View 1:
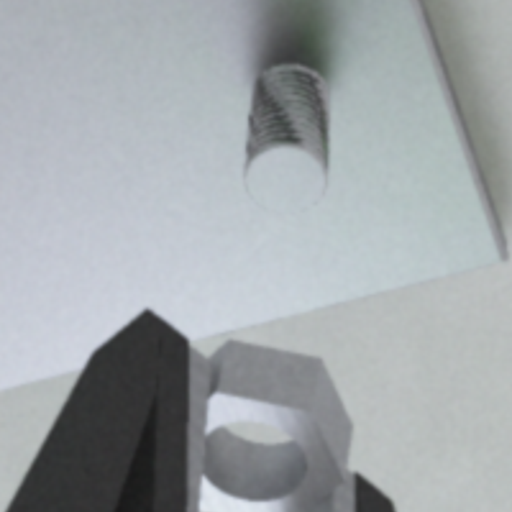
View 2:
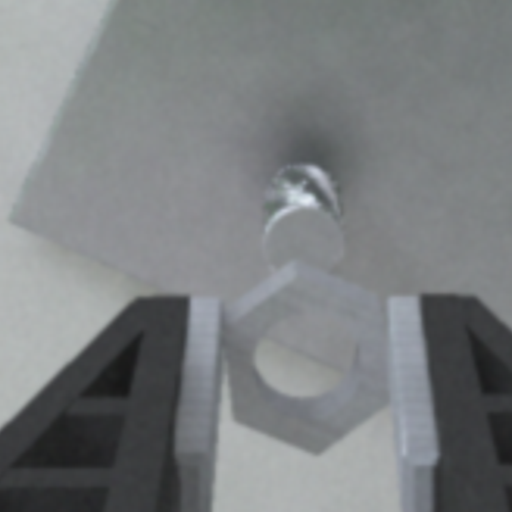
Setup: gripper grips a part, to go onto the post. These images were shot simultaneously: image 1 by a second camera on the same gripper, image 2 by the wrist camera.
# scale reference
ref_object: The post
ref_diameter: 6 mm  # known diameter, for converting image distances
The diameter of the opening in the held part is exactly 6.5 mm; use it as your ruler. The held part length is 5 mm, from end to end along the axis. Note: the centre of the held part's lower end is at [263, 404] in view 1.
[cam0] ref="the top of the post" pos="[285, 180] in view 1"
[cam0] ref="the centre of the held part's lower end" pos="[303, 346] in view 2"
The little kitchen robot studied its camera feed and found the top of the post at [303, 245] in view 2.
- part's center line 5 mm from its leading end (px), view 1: [252, 461]
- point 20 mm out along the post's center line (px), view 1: [275, 361]
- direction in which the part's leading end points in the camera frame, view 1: [0.11, -0.64, 0.76]
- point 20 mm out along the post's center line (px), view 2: [303, 339]
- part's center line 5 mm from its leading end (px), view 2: [307, 366]
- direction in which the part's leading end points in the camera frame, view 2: [-0.03, -0.10, 0.99]
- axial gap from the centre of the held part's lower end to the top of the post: 23.4 mm
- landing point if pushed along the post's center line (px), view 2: [303, 234]
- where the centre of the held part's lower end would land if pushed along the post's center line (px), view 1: [277, 187]

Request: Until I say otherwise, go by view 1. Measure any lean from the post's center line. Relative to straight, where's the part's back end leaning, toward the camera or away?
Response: It's leaning away from the camera.

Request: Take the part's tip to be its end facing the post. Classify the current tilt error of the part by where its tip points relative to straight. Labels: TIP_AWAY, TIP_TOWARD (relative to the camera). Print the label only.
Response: TIP_TOWARD

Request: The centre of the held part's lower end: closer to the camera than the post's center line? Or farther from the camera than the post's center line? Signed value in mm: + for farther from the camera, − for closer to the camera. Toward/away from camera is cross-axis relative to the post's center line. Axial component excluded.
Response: 0.6

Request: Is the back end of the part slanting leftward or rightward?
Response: It slants leftward.

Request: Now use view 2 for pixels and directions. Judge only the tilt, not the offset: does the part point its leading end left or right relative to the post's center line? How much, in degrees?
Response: left, 2.2°
